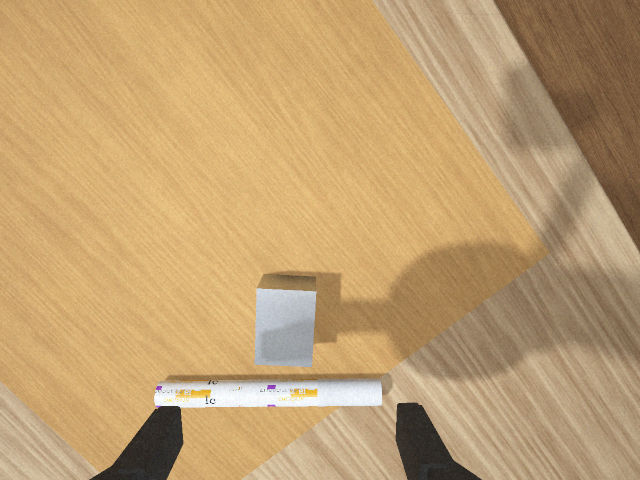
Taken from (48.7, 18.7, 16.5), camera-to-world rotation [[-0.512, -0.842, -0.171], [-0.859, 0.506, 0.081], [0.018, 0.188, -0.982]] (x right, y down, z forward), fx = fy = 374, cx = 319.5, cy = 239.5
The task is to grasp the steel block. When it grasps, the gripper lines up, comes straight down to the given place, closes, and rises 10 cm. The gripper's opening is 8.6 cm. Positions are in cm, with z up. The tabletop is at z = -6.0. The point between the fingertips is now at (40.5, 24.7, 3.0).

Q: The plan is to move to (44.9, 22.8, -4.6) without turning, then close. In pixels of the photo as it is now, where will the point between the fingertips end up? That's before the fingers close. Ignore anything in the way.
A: (285, 262)

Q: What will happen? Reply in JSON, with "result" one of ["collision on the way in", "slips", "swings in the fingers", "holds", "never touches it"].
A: {"result": "never touches it"}

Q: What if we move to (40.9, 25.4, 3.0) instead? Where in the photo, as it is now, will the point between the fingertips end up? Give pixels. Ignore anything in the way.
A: (268, 424)

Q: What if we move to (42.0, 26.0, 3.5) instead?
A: (238, 418)

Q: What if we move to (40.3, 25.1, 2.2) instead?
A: (283, 418)

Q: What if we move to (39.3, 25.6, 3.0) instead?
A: (285, 456)

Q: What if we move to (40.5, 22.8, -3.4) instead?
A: (325, 332)

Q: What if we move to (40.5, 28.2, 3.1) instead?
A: (216, 464)

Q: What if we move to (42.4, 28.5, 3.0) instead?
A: (182, 431)

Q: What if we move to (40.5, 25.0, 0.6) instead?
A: (286, 392)
